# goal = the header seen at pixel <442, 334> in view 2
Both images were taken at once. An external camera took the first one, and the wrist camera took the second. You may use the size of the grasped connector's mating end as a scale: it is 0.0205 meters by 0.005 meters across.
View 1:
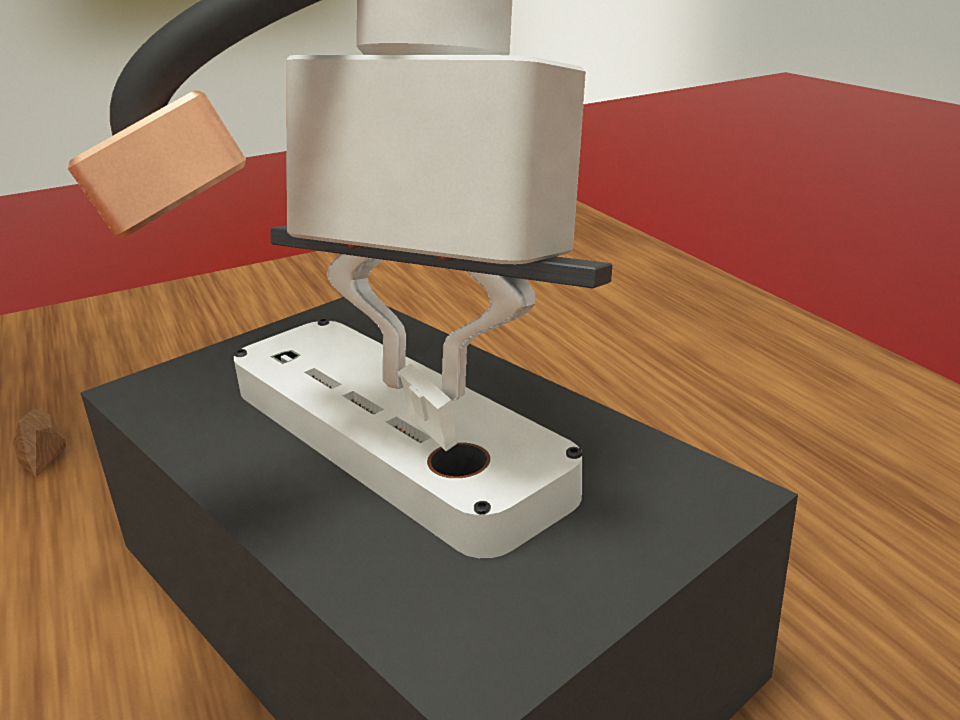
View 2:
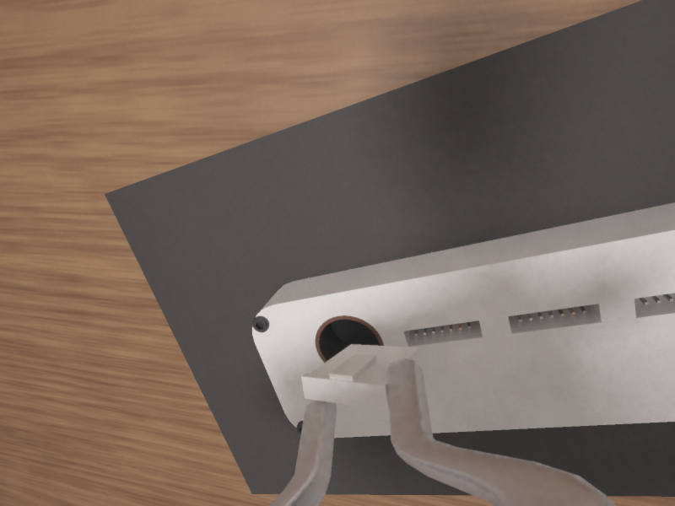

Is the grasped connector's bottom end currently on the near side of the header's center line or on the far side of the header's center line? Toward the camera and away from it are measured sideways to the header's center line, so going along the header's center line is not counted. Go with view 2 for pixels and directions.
Far side
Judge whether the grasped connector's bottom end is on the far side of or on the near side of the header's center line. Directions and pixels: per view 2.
Far side
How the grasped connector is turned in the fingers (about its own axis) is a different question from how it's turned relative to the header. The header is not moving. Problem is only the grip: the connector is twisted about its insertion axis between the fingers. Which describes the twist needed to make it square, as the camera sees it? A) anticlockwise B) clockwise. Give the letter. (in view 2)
A
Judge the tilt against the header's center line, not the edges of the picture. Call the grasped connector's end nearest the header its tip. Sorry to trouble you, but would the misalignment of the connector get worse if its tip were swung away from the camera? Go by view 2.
Yes
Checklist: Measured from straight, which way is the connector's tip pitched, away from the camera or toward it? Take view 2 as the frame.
The tip is pitched 11° away from the camera.
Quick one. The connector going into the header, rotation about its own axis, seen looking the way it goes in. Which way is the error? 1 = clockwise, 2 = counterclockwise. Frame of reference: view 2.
1
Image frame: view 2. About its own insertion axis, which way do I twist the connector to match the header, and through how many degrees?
Counterclockwise, through 4 degrees.
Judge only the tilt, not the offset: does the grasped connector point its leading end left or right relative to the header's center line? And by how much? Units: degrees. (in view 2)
17 deg right
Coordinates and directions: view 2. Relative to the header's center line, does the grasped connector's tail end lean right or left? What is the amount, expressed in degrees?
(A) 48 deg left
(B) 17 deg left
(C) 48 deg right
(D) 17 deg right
B
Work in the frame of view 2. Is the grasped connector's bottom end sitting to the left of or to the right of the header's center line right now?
Left
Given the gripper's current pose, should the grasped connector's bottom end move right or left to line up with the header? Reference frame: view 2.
Right
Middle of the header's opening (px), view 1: (407, 429)
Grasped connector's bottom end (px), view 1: (433, 430)
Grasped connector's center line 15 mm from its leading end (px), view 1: (427, 402)
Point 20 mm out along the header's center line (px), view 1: (403, 381)
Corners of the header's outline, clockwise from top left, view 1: (384, 421), (396, 416), (431, 437), (420, 443)
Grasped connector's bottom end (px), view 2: (384, 354)
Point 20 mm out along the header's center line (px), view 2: (443, 381)
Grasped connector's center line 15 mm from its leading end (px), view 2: (360, 376)
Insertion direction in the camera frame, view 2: [0.25, -0.35, 0.90]
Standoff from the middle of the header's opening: 6.7 mm
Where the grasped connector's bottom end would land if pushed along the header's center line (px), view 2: (387, 340)
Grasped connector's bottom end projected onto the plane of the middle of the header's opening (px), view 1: (435, 446)
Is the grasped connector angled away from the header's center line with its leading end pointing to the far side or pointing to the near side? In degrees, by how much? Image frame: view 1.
20 deg to the far side
